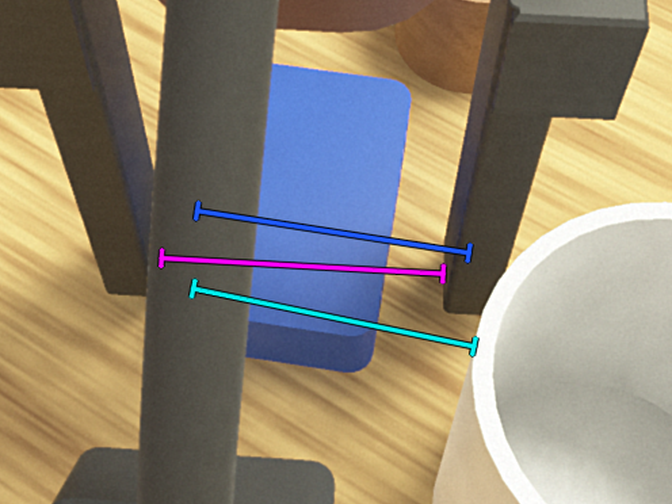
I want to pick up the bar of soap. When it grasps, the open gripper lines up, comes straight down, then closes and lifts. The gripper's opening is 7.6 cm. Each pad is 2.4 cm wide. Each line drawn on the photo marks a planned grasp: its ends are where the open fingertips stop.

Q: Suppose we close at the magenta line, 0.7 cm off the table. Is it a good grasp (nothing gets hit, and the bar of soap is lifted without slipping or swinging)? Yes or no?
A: Yes
